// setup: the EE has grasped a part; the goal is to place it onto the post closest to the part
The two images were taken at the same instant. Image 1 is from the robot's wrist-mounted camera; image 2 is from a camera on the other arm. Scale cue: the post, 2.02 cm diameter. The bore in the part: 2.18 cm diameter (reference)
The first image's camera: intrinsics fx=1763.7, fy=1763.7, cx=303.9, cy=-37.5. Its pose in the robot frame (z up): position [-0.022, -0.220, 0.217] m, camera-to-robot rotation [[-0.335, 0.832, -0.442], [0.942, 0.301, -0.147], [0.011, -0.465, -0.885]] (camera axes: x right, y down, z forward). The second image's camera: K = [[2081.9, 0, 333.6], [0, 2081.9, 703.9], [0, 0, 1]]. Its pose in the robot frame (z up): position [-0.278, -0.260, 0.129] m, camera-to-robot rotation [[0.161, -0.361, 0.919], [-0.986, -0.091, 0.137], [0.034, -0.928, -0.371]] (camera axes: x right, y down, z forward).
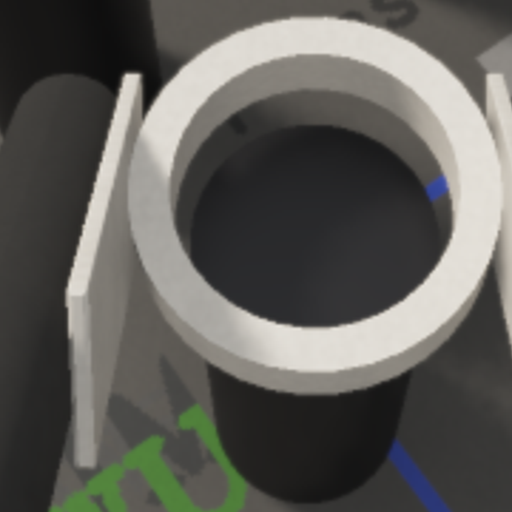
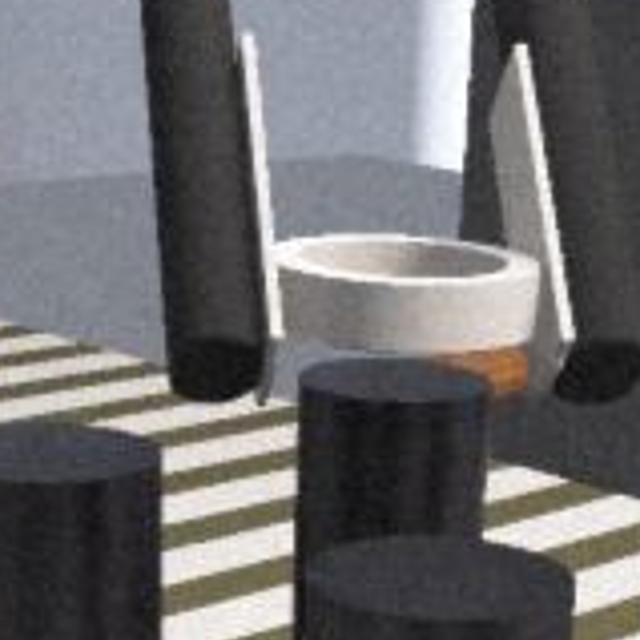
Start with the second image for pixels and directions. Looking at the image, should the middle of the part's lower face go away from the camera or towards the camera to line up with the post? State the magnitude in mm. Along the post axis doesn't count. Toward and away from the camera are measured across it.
0.0 mm
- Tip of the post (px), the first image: (314, 240)
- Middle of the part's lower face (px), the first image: (314, 216)
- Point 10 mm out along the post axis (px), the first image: (317, 197)
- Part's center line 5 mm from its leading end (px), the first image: (314, 194)
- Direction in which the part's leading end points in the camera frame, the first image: [0.00, 0.47, 0.88]
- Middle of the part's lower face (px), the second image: (399, 325)
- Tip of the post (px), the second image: (395, 378)
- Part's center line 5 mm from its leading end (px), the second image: (401, 276)
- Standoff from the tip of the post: 5.6 mm
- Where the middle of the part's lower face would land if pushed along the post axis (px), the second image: (396, 378)
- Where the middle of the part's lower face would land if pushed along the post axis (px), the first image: (313, 240)
